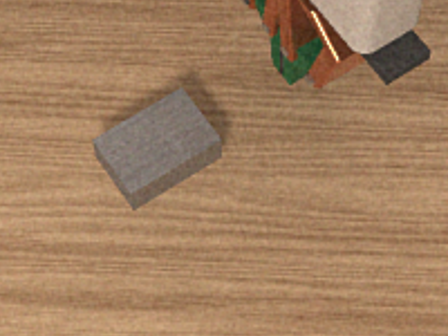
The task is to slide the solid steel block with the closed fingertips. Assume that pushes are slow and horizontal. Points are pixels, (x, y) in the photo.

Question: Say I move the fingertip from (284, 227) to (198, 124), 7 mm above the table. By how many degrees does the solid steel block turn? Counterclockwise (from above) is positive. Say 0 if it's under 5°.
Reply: 40
